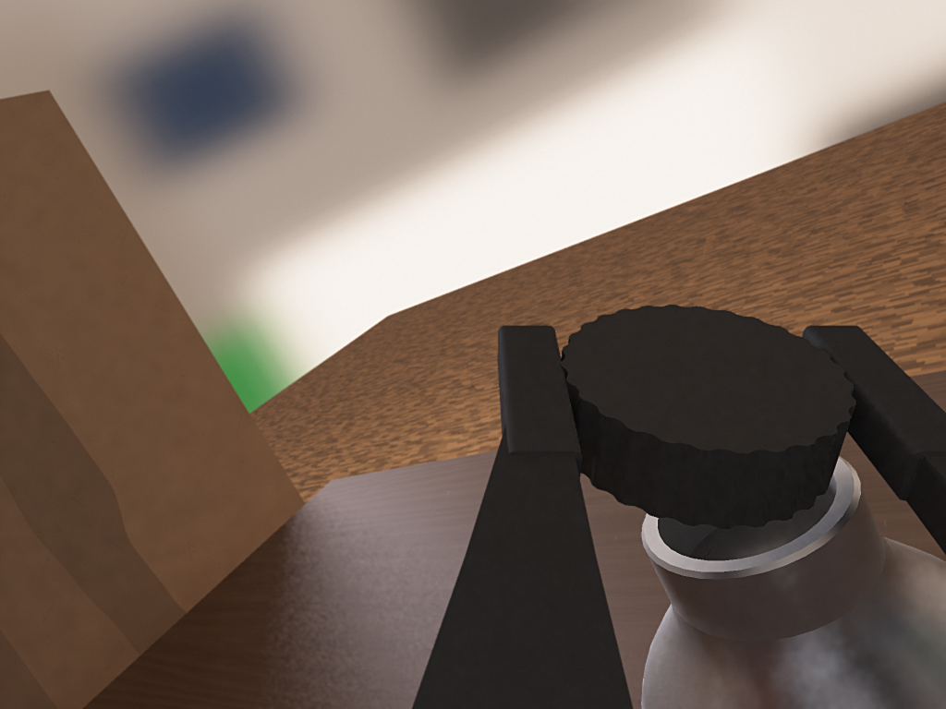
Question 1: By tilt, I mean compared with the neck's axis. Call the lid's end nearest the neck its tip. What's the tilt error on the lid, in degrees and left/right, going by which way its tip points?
28° left
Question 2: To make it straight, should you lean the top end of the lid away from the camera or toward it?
away
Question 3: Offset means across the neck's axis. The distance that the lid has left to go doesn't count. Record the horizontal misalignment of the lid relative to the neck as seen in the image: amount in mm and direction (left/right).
3.3 mm left
